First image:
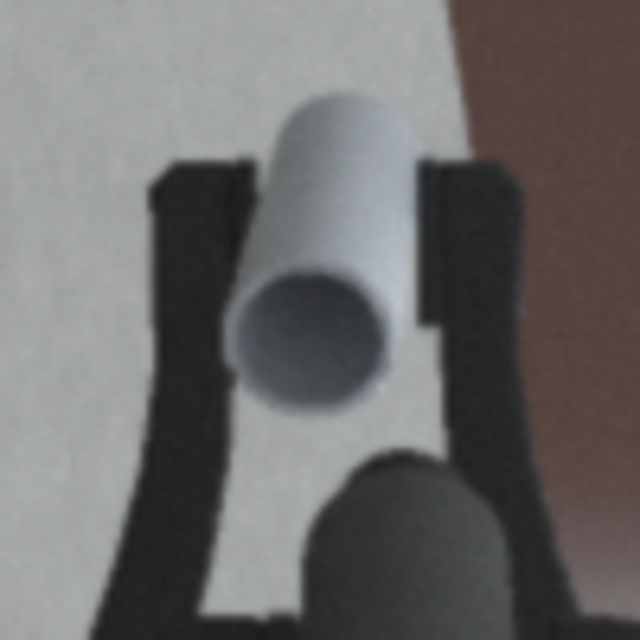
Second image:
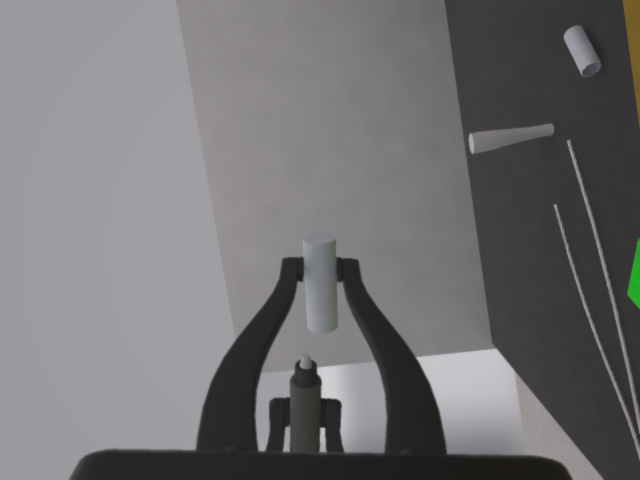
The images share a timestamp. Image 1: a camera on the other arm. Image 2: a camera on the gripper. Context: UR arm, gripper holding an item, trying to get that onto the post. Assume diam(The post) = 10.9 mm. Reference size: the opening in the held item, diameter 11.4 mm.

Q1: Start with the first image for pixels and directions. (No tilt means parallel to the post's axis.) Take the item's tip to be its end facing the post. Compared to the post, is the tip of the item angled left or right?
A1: Left.
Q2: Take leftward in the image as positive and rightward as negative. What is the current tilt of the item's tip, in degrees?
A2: 3.6°
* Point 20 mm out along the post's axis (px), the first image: (399, 372)
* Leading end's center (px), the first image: (309, 340)
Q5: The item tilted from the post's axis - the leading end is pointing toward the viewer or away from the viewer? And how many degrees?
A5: 0.2° away
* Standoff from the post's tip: 11 mm
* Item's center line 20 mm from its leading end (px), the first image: (329, 247)
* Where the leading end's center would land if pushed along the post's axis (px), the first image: (306, 398)
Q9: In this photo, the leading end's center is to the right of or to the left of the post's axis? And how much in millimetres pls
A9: 7 mm left
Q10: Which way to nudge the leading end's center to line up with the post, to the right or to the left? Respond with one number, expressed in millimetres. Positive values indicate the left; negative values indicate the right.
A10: -7
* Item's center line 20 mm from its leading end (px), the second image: (321, 285)
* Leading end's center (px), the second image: (322, 326)
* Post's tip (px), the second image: (306, 355)
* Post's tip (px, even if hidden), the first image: (402, 479)
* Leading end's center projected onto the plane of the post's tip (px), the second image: (322, 347)
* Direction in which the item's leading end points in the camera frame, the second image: [0.04, 0.94, 0.35]
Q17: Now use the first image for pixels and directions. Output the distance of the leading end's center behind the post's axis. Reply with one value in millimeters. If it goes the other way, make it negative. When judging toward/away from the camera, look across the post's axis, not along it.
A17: -6
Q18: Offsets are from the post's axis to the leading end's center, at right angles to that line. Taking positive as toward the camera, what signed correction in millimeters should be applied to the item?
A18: -6 mm
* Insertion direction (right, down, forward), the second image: [-0.02, 0.94, 0.35]
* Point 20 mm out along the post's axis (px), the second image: (306, 315)
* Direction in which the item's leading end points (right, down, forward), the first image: [-0.06, 0.44, -0.90]
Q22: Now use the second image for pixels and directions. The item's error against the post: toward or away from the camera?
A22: Away
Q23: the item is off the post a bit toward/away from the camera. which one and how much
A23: away, 7 mm
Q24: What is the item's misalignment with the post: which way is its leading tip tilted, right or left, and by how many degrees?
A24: Right, 3.6 degrees
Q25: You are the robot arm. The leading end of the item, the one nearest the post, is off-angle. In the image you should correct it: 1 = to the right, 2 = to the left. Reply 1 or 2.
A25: 2
